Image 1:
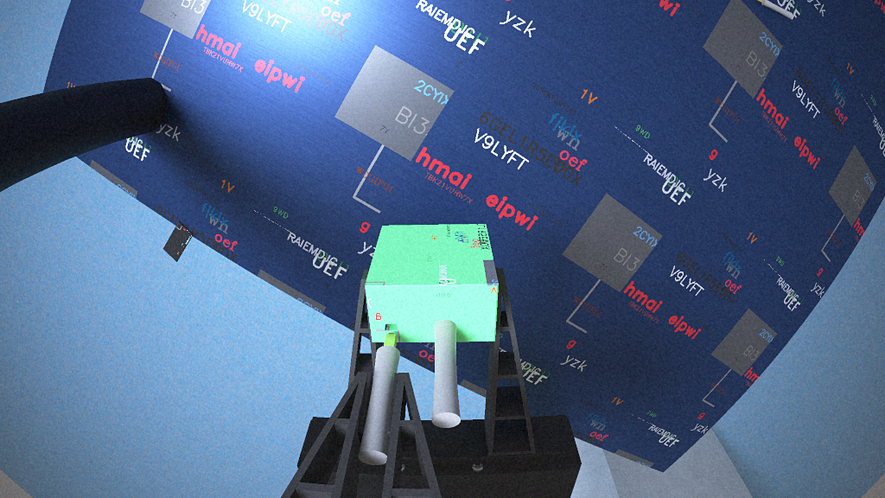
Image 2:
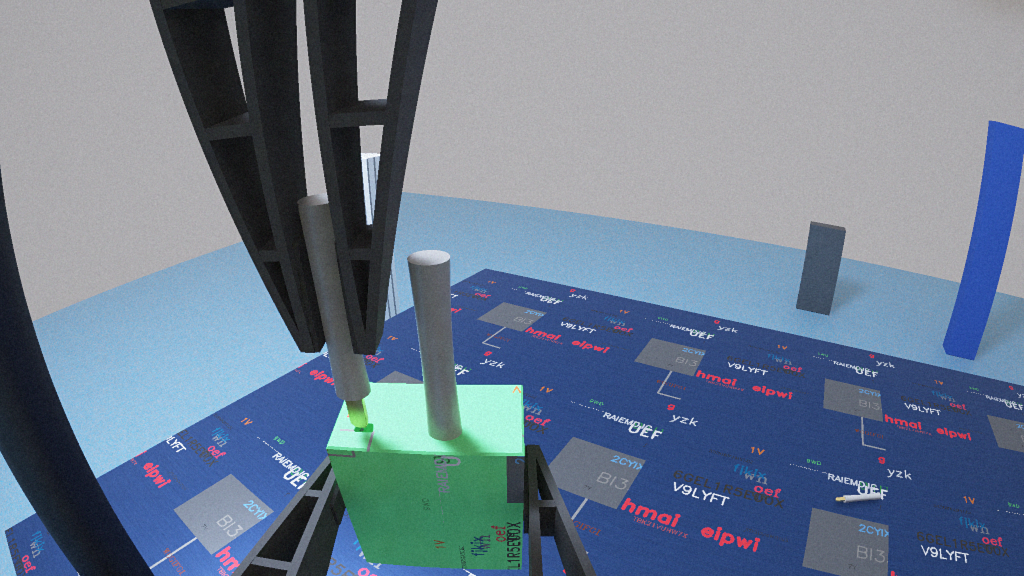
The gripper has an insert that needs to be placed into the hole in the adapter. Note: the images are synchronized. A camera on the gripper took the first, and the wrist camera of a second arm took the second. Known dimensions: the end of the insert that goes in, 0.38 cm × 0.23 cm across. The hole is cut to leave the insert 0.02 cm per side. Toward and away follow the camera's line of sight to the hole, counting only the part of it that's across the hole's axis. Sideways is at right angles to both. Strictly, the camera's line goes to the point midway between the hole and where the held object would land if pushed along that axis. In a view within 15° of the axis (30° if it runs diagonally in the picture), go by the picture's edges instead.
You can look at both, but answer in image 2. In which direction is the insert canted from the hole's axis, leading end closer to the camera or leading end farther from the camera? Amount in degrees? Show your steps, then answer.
If it were straight, the insert would be seen about 48° from end-on
It's seen about 48° from end-on
Its rear end leans 48 - 48 = 0°
So: 0°
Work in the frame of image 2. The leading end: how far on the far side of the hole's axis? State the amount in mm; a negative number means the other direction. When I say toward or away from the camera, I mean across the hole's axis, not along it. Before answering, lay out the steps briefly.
Image 2: leading end at (361, 425), hole at (364, 427)
Image 1: leading end at (391, 334), hole at (391, 327)
Let g be the gap along the axis, d the offset away from image 2's camera, and s the offset to the right in image 2
s ≈ -0.5 mm
In image 2 it looks 0.6 mm out along the axis: 0.74 g + 0.67 d = 0.6
In image 1 it looks 2.3 mm out along the axis: 0.61 g - 0.65 d - 0.44 s = 2.3
Solving: g = 2.0 mm, d = -1.3 mm
So: -1.3
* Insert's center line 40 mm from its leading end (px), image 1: (376, 432)
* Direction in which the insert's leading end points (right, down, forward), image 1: [0.00, -0.46, 0.89]
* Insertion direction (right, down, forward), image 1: [0.00, -0.46, 0.89]
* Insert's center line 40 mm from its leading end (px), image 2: (325, 245)
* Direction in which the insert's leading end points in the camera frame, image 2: [0.00, 0.88, 0.47]
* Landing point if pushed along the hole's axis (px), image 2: (363, 432)
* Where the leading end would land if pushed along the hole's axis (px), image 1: (391, 330)
